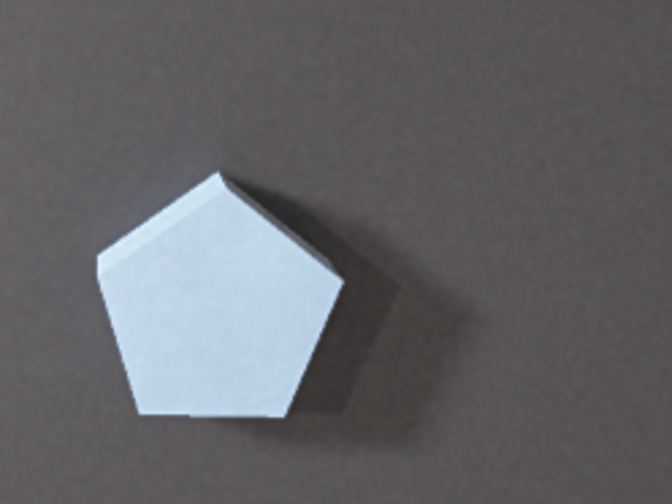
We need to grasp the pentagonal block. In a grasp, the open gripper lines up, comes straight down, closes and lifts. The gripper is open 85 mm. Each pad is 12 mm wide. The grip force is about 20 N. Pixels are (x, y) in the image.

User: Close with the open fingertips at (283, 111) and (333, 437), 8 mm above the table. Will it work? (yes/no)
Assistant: no
